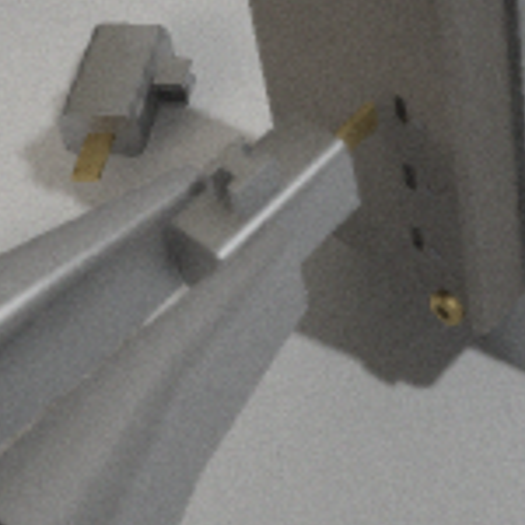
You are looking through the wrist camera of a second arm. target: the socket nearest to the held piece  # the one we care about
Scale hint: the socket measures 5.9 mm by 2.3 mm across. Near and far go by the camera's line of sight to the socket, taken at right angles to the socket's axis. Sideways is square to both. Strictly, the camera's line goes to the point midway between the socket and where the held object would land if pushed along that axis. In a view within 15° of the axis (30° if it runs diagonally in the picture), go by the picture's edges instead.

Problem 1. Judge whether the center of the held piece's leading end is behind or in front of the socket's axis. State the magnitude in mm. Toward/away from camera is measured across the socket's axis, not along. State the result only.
Behind, 1.4 mm
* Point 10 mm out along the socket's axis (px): [349, 157]
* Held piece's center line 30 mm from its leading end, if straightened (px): [207, 264]

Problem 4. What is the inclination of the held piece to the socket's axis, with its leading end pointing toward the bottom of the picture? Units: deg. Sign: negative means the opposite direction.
-1
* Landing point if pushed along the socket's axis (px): [386, 100]
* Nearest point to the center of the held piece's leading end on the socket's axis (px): [387, 122]

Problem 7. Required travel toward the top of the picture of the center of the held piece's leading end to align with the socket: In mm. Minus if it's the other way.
-2.3

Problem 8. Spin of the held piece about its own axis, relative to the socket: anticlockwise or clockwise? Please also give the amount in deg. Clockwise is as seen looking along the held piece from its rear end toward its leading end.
Hard to tell from this view: probably between 13 degrees clockwise and 31 degrees anticlockwise. I'd look again from closer, or from another side.
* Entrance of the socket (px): [400, 110]

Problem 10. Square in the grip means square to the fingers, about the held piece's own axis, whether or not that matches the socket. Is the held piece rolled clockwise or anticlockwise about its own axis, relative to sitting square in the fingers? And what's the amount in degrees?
Can't tell exactly from this view: probably between 25 degrees clockwise and 19 degrees anticlockwise. A closer look or another angle would help.

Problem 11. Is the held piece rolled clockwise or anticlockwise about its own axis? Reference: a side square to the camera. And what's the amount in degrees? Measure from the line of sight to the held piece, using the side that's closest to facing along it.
Can't tell exactly from this view: probably between 13 degrees anticlockwise and 57 degrees anticlockwise. A closer look or another angle would help.
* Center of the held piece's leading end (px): [373, 113]

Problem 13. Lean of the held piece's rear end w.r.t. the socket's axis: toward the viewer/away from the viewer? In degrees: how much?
0 degrees
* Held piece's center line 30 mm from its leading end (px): [209, 266]
